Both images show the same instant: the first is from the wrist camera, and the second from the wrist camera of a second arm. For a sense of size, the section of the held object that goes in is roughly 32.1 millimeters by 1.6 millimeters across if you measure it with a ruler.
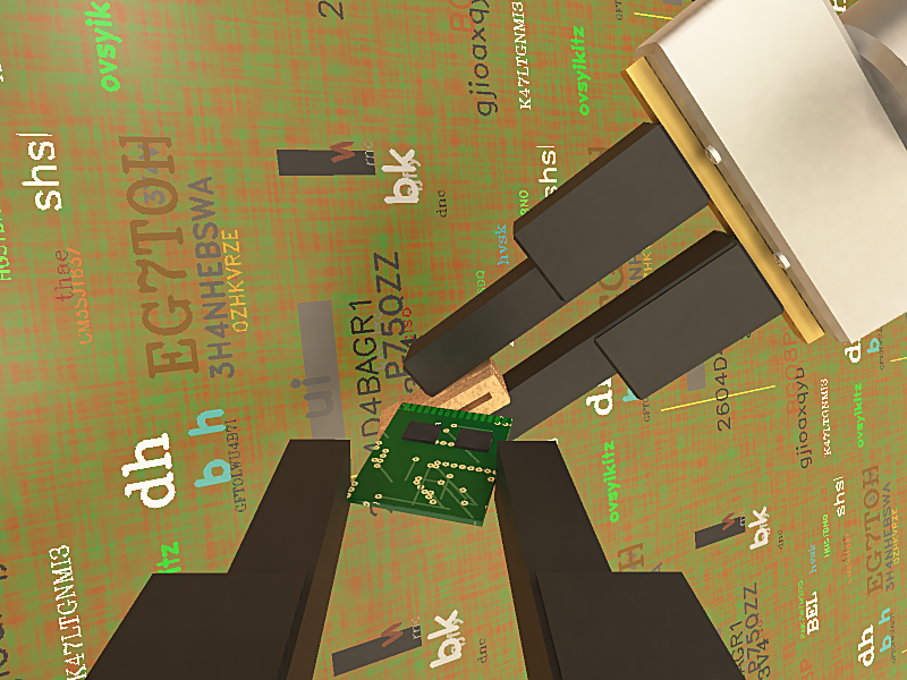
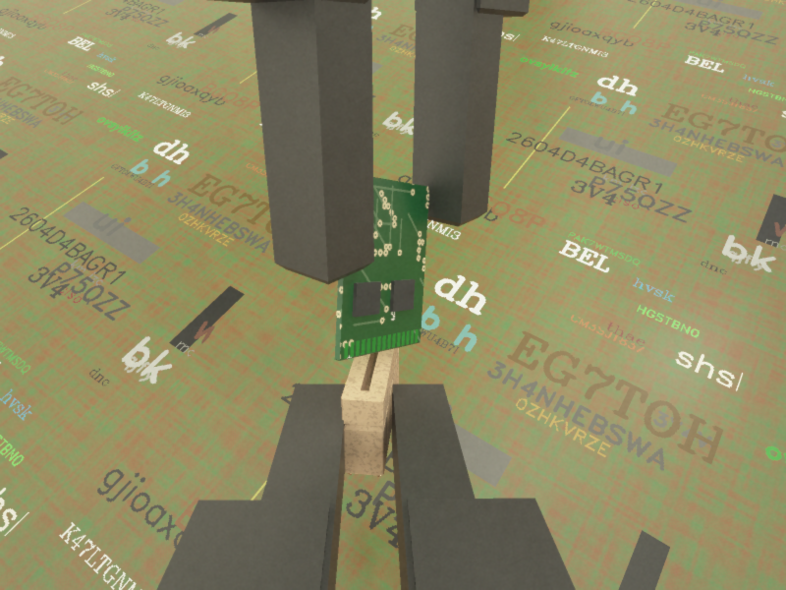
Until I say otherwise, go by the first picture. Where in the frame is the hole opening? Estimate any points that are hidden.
x=442, y=422
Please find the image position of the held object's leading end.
x=456, y=412
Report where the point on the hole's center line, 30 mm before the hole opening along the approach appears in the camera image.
x=445, y=473
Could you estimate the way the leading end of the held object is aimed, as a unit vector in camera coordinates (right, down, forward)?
[0.24, -0.43, 0.87]
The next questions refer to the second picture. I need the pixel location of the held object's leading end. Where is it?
x=381, y=350
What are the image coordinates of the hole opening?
x=373, y=355
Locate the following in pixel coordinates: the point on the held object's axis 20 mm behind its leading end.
x=385, y=271
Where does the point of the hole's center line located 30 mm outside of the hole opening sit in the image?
x=372, y=249
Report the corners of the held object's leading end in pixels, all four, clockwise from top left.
x=334, y=359, x=415, y=341, x=420, y=342, x=339, y=361
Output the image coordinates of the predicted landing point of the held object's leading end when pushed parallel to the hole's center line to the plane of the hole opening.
x=381, y=368
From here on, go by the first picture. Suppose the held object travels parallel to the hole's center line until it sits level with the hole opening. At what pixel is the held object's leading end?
x=455, y=404
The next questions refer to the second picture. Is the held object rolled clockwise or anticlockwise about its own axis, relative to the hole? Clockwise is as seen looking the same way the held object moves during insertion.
clockwise
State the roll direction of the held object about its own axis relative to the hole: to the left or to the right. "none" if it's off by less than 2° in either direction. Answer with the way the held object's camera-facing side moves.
left
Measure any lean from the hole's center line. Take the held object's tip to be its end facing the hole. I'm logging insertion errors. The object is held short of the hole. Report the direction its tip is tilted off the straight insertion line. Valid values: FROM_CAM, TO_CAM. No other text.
TO_CAM
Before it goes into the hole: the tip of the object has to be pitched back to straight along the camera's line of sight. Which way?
Away from the lens
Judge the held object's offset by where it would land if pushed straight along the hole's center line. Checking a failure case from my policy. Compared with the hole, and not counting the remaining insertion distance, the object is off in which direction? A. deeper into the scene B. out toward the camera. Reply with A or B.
B
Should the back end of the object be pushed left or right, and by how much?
Left, 3°
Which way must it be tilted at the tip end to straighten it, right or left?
right
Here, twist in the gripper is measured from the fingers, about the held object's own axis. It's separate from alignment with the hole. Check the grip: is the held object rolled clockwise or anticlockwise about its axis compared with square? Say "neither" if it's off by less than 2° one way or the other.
neither
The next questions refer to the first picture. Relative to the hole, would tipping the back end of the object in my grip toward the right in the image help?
Yes
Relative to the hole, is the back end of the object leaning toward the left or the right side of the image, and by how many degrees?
Toward the left side, 17 degrees
